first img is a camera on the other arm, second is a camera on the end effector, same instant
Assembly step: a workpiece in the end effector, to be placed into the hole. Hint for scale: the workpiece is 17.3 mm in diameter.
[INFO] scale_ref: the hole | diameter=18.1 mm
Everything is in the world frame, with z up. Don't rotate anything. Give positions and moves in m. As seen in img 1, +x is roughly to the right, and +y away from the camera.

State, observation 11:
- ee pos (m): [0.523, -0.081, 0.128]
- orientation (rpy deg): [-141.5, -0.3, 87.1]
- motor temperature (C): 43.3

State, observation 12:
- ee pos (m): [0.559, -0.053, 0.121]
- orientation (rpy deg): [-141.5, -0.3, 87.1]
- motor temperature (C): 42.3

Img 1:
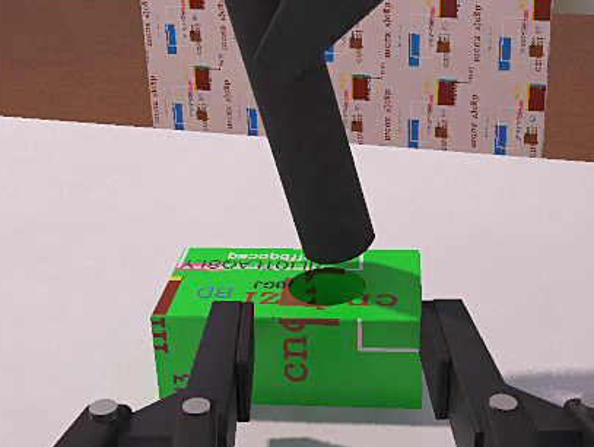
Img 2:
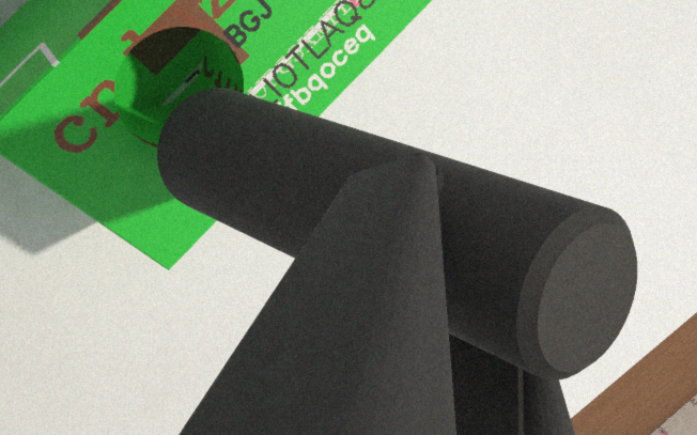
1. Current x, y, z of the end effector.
[0.559, -0.053, 0.121]
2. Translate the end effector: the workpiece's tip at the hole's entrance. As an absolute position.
[0.556, -0.059, 0.114]
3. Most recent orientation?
[-141.5, -0.3, 87.1]
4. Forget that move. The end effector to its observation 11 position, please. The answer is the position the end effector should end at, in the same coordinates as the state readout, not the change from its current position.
[0.523, -0.081, 0.128]
